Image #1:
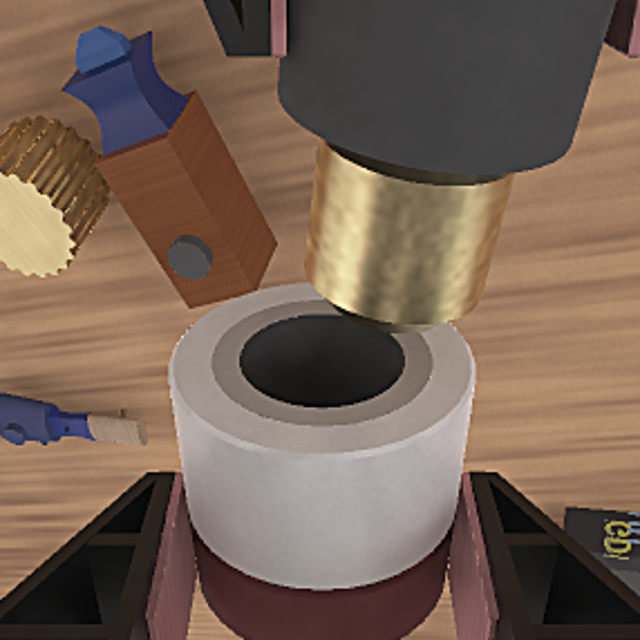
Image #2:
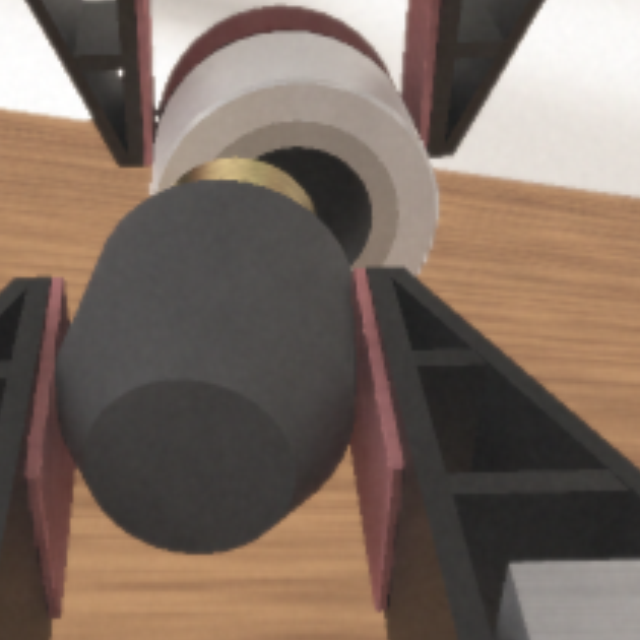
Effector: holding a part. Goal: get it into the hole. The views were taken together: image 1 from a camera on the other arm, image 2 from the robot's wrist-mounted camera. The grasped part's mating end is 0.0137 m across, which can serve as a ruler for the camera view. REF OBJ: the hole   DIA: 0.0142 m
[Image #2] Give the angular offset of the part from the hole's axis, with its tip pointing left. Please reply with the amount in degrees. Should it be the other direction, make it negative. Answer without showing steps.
-7

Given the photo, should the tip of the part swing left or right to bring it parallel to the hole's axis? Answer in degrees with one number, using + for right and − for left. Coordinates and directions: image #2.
-7
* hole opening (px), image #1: (322, 358)
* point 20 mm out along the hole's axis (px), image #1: (322, 111)
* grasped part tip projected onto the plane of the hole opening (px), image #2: (236, 192)
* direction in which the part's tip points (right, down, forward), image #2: [0.13, -0.51, 0.85]
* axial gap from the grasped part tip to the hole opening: 7 mm
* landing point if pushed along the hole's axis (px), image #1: (384, 378)
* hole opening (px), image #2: (293, 221)

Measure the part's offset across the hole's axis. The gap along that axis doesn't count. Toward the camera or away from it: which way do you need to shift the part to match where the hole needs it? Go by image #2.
Away

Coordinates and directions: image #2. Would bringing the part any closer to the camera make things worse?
Yes
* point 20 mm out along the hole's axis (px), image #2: (312, 326)
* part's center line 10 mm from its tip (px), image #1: (414, 170)
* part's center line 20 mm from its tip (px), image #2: (214, 342)
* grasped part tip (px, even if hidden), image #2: (238, 225)
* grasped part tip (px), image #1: (389, 299)

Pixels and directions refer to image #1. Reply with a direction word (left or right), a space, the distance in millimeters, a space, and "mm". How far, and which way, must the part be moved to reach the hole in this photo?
left 5 mm

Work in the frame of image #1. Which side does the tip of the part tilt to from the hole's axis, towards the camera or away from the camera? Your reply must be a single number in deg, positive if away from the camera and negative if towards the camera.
-1
